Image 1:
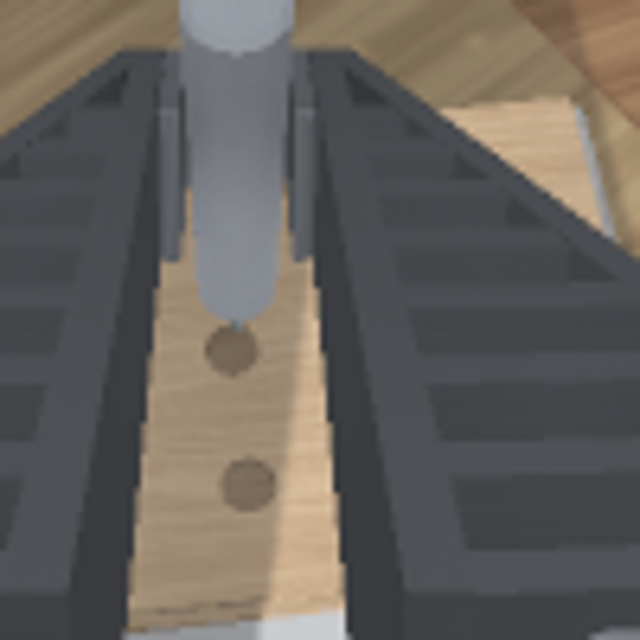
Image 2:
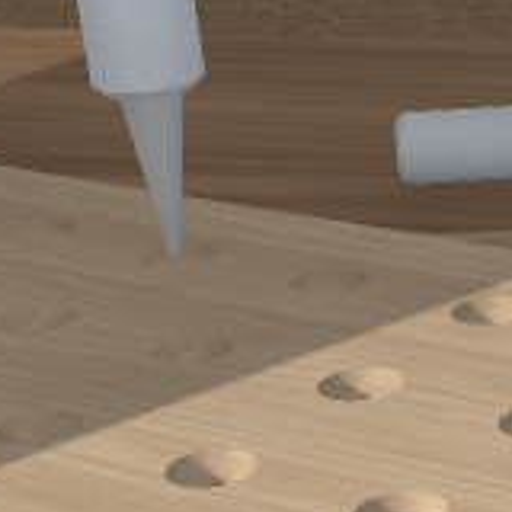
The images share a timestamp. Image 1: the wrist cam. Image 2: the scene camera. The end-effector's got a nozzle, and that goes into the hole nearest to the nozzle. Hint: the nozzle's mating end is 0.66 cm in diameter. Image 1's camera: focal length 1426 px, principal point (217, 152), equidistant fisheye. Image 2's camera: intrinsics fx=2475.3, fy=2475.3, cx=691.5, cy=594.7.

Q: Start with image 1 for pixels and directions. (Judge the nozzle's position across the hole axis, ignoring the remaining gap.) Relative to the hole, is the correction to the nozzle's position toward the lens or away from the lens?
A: Away from the lens
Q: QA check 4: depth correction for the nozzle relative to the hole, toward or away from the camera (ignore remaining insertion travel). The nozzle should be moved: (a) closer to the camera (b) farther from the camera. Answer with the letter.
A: b
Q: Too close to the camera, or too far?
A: Too close.
